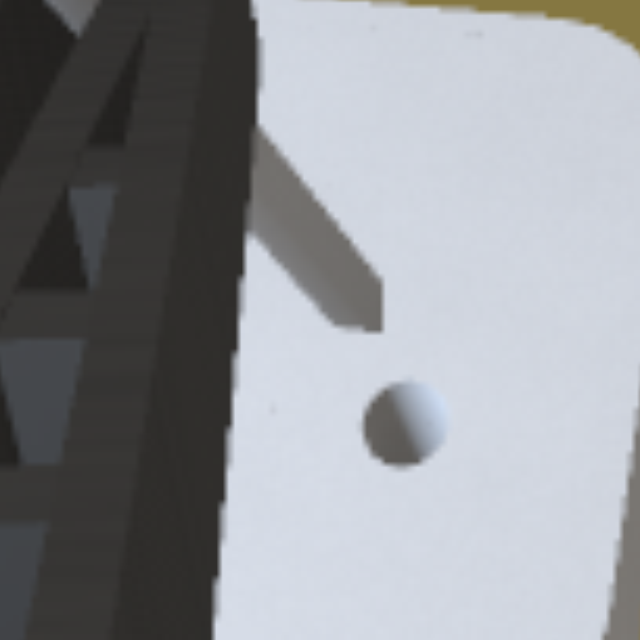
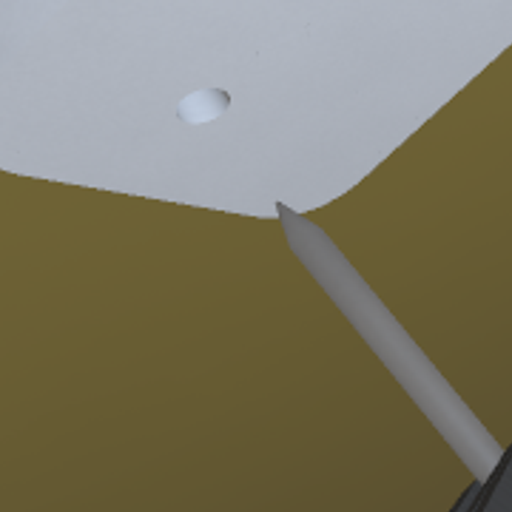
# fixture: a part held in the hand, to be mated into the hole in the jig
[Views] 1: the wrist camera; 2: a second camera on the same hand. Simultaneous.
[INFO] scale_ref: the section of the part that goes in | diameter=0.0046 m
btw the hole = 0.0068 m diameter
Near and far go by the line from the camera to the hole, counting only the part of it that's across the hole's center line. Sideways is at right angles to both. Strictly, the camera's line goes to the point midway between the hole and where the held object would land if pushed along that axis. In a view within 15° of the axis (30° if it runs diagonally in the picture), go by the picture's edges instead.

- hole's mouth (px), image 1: (405, 423)
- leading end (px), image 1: (378, 328)
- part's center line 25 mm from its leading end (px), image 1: (273, 202)
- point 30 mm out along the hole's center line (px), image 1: (345, 288)
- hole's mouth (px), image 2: (203, 106)
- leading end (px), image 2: (277, 203)
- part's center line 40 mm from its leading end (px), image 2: (458, 425)
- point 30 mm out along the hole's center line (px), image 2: (318, 286)
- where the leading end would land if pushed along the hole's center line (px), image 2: (216, 108)
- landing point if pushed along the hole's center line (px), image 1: (408, 397)
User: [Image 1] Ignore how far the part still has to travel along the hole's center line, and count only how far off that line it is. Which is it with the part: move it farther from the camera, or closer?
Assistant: Move it closer to the camera, 2 mm.
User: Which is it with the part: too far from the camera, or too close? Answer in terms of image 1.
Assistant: Too far from the camera, 2 mm.
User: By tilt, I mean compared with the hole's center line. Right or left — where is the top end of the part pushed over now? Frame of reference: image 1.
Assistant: It is pushed over to the left.
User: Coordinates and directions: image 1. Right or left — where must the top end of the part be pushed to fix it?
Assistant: It must be pushed to the right.
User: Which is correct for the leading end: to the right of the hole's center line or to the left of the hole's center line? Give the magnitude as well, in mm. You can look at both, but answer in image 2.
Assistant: right, 1 mm
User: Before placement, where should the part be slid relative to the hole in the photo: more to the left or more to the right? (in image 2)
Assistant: It should be slid more to the left.
